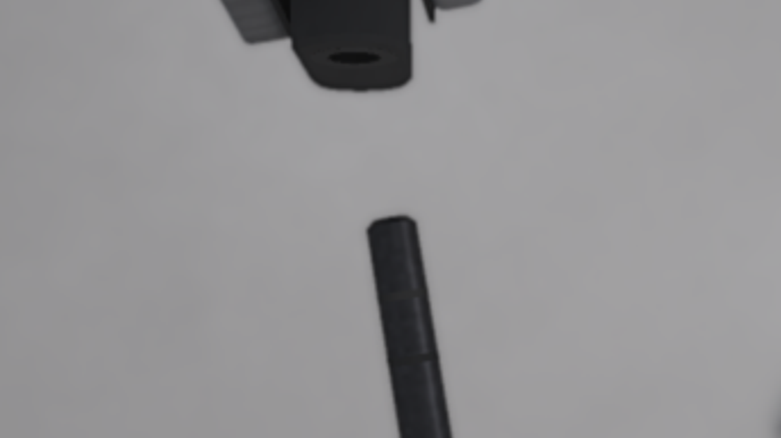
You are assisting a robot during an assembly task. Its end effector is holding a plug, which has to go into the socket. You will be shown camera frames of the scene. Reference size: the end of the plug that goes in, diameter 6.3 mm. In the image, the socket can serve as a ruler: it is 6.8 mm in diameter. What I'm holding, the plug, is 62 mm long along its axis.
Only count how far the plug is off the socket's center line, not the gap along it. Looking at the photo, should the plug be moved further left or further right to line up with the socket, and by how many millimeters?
Further left, 4.1 mm

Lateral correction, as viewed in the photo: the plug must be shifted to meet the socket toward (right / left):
Left

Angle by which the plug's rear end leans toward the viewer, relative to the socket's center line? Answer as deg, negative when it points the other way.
3

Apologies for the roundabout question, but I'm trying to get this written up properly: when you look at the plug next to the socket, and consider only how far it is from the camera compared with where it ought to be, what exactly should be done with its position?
Move it farther from the camera

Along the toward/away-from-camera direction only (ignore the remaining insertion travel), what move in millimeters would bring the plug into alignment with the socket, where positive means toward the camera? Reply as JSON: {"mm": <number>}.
{"mm": -4.6}

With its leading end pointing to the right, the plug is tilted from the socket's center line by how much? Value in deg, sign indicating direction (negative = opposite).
-8

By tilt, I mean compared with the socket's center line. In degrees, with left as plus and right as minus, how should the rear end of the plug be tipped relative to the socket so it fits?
+8°

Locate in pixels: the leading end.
(390, 217)

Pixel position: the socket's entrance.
(354, 57)

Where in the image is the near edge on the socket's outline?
(353, 51)

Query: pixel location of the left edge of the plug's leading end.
(371, 220)

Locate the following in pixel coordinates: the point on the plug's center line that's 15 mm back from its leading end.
(410, 341)

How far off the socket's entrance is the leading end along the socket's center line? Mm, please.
20.7 mm

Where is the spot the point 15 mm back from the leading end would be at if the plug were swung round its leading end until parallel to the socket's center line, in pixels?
(392, 343)

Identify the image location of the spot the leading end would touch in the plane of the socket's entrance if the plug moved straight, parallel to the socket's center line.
(387, 48)

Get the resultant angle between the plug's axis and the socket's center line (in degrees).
9
